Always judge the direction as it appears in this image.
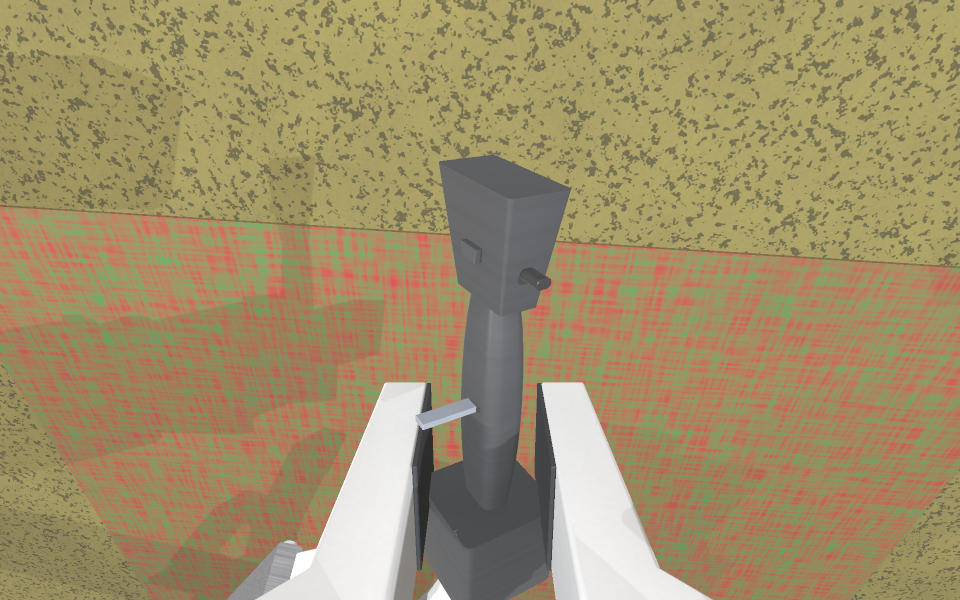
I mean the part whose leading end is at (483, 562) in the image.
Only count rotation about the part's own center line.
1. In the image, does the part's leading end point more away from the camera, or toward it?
Away

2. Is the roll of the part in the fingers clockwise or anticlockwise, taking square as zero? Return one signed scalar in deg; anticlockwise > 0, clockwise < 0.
+31.1
